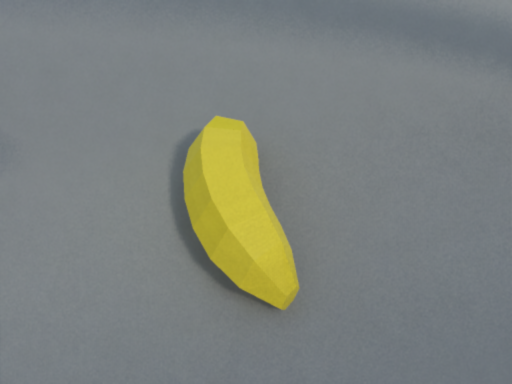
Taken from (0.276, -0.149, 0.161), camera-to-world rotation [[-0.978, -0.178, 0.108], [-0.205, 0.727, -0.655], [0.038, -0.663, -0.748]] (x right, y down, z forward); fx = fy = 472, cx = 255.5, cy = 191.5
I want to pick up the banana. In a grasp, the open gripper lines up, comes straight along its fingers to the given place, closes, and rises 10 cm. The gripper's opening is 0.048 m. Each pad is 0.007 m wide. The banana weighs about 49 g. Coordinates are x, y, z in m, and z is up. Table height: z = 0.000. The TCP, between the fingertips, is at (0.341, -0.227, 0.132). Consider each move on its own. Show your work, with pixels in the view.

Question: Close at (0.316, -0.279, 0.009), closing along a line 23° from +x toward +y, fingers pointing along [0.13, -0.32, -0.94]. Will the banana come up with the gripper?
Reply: Open fingertips: (155, 197) and (266, 184)
Their height above the table: 0.009 m
Way in: clear.
The fingers overlap it by 0.022 m from their tips.
Width at the pads: 0.032 m
Once gripped, the pads press on it head-on.
Weight: about 49 g
Center of mass: (232, 193)
The pads can hold that.
Answer: Yes

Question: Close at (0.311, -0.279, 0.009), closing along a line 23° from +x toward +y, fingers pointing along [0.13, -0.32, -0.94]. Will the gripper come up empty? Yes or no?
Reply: Open fingertips: (166, 199) and (277, 186)
Their height above the table: 0.009 m
Way in: clear.
The fingers overlap it by 0.022 m from their tips.
Width at the pads: 0.032 m
Once gripped, the pads press on it head-on.
Weight: about 49 g
Center of mass: (232, 193)
The pads can hold that.
Answer: No

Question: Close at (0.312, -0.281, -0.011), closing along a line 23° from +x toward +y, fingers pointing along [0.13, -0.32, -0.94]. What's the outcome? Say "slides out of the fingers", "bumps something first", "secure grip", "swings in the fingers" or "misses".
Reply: Open fingertips: (170, 223) and (273, 210)
Their height above the table: -0.011 m
Way in: a finger hits the table at (289, 206).
Answer: bumps something first

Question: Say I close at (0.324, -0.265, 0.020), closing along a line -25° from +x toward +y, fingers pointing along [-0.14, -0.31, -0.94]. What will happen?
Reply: Open fingertips: (139, 167) and (229, 224)
Their height above the table: 0.020 m
Way in: a finger hits the banana at (228, 227).
Answer: A finger hits the banana on the way in.

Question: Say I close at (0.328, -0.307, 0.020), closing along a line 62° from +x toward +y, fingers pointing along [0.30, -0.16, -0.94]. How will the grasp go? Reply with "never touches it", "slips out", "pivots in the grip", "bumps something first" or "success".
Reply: Open fingertips: (164, 151) and (237, 100)
Their height above the table: 0.020 m
Way in: clear.
The fingers overlap it by 0.006 m from their tips.
They meet a corner or a slope.
That's too steep for friction to hold.
Answer: slips out
